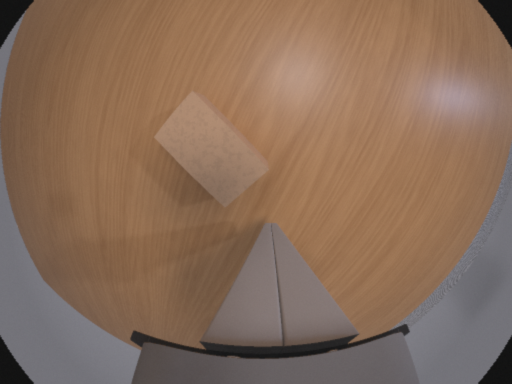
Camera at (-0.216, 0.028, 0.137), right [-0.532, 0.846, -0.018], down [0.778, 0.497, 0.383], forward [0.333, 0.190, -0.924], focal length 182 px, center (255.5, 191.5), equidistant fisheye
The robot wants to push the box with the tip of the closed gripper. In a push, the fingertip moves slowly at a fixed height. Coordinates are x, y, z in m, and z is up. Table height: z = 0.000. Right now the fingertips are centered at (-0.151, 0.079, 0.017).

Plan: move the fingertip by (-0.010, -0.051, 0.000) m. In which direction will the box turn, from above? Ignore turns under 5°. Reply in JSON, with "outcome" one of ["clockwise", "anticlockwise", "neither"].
{"outcome": "clockwise"}

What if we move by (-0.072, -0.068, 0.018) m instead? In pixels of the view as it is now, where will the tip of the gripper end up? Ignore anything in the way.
(241, 93)
